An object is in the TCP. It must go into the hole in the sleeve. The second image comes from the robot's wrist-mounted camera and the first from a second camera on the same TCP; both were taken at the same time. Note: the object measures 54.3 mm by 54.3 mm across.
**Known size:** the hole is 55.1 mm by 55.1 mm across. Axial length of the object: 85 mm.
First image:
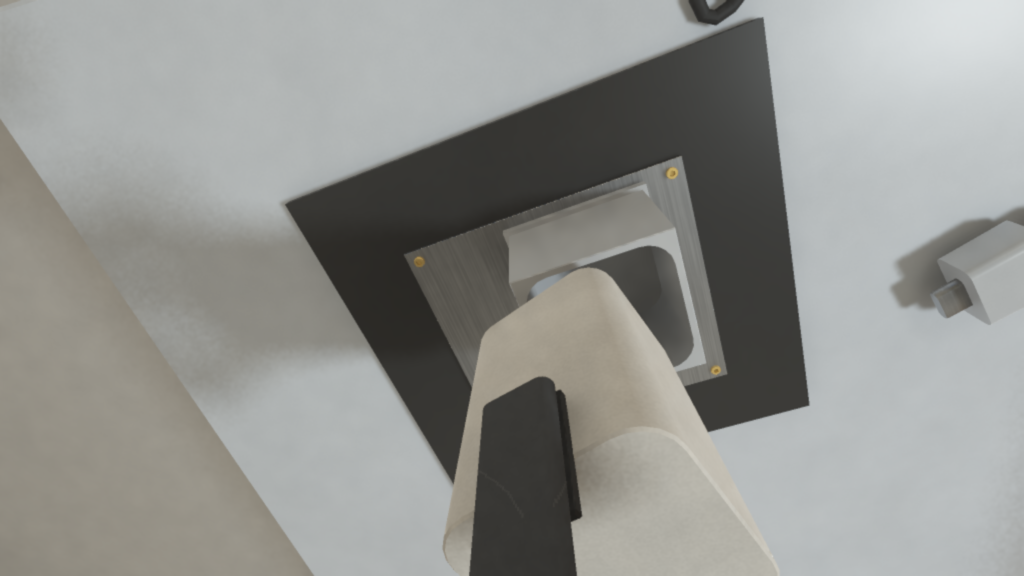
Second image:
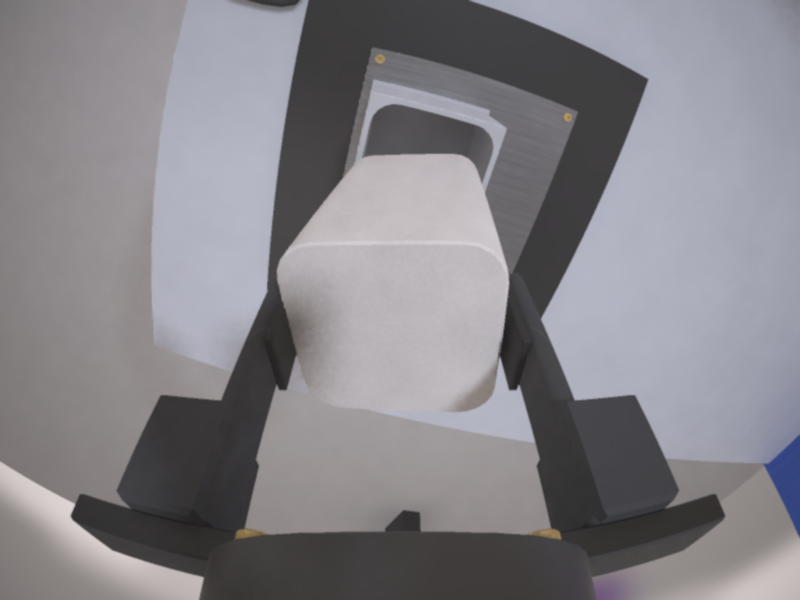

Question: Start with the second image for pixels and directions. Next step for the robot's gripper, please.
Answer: Swing the object's back end 6° right and 2° farther from the camera, pivoting on its tip. Turn it 17° clockwise, as seen from its back end. Shift the object 6 mm right and 15 mm closer to the camera. Then push it straight in.
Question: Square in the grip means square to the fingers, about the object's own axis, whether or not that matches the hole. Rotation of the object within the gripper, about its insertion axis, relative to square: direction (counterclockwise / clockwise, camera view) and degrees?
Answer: counterclockwise, 3°
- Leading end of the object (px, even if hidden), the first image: (574, 355)
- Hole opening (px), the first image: (612, 325)
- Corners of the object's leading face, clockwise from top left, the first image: (471, 341), (595, 257), (676, 369), (556, 438)
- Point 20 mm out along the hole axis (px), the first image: (623, 356)
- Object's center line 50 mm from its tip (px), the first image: (590, 448)
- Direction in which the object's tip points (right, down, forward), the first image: [0.04, -0.37, 0.93]
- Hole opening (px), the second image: (422, 172)
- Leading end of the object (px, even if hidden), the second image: (414, 214)
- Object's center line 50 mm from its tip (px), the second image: (405, 271)
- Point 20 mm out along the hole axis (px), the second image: (425, 187)
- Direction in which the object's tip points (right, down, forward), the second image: [0.10, -0.55, 0.83]
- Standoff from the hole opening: 11 mm
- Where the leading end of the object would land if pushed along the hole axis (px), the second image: (413, 205)
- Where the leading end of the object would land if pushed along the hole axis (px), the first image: (571, 338)
